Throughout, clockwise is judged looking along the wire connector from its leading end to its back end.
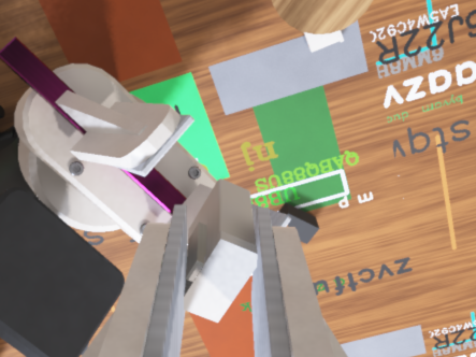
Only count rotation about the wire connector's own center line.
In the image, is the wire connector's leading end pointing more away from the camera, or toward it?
away
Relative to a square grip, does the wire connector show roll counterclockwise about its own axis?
yes
